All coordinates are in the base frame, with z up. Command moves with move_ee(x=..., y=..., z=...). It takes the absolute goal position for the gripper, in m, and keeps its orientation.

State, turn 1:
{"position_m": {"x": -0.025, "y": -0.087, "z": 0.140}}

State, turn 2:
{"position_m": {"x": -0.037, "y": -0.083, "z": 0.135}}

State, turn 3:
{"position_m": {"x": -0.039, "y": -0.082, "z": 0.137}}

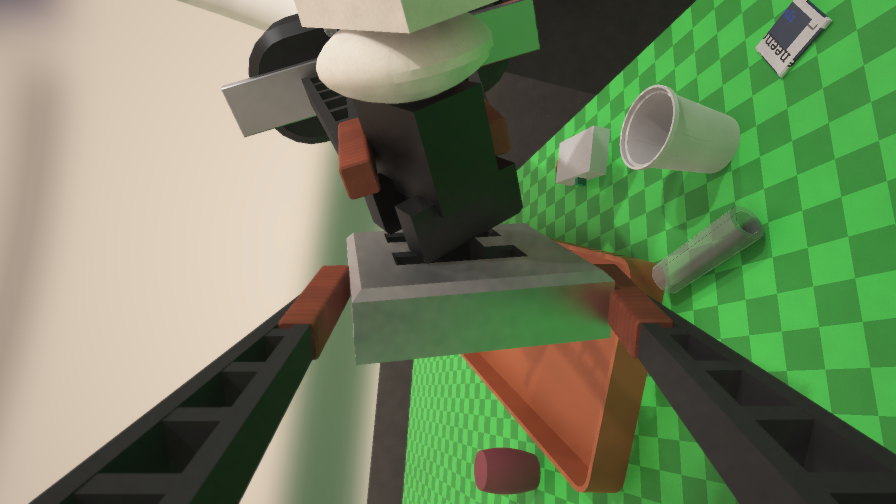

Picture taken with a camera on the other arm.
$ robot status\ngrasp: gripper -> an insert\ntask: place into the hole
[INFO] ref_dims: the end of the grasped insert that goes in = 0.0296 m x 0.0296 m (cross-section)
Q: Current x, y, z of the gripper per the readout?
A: {"x": -0.039, "y": -0.082, "z": 0.137}
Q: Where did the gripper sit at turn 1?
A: {"x": -0.025, "y": -0.087, "z": 0.140}
